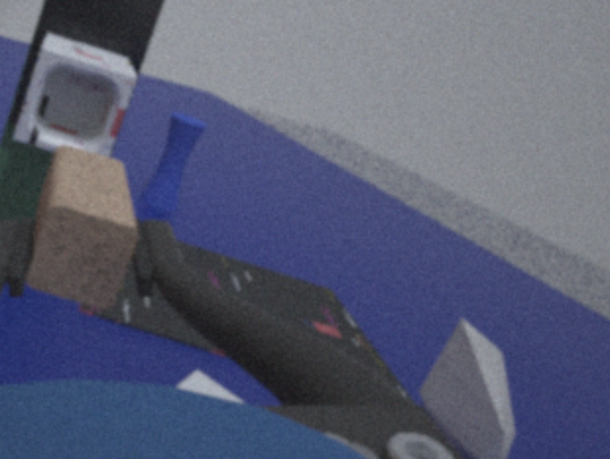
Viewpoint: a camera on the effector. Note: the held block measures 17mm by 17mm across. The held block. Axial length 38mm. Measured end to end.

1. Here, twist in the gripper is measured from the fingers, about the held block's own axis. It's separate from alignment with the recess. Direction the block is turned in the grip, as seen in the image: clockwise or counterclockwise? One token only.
clockwise

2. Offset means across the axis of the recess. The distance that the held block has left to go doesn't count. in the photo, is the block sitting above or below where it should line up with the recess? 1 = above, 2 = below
2

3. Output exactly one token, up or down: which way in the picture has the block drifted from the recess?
down

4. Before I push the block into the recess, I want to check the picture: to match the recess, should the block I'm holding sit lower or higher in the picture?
higher

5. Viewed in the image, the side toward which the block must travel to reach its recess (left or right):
Left

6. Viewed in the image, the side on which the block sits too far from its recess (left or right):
Right
